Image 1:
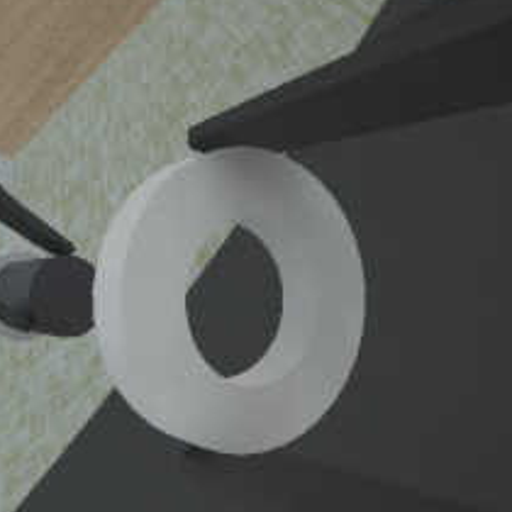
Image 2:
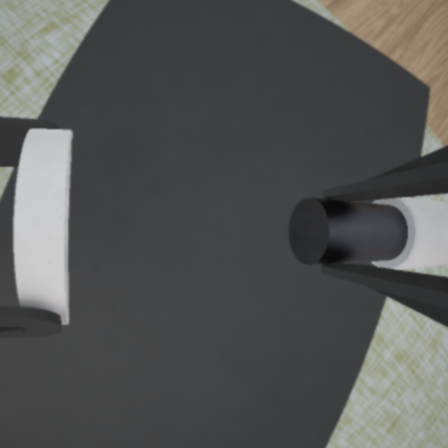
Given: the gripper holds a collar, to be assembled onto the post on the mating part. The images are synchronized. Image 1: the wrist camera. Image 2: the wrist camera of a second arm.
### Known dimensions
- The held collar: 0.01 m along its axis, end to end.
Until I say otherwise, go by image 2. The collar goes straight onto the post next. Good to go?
Yes. It's lined up and straight, so guide it straight on.
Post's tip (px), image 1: [68, 296]
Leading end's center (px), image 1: [222, 300]
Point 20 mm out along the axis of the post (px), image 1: [101, 297]
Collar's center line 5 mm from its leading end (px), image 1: [240, 300]
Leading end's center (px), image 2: [67, 227]
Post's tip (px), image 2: [307, 231]
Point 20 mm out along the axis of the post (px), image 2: [250, 230]
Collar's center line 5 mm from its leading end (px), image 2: [47, 227]
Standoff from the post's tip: 68.6 mm
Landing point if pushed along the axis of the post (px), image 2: [307, 231]
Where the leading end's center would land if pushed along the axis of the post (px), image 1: [68, 296]
